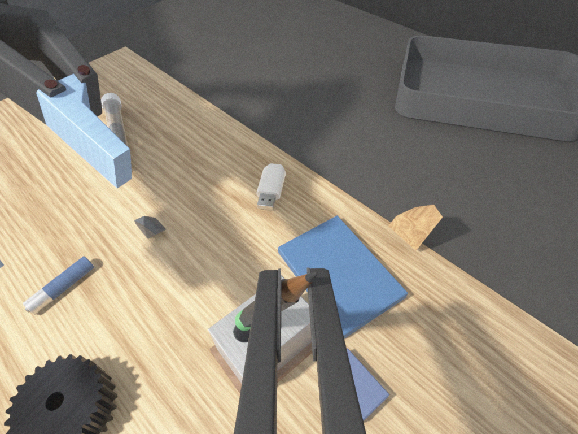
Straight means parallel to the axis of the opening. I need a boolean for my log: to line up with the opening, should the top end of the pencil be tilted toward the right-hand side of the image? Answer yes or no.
no
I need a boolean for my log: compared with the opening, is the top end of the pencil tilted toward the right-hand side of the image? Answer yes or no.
yes
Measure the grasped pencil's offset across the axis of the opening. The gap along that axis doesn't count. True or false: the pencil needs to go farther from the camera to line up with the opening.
False
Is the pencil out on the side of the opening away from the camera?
Yes
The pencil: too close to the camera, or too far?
Too far
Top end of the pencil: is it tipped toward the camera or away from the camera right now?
toward
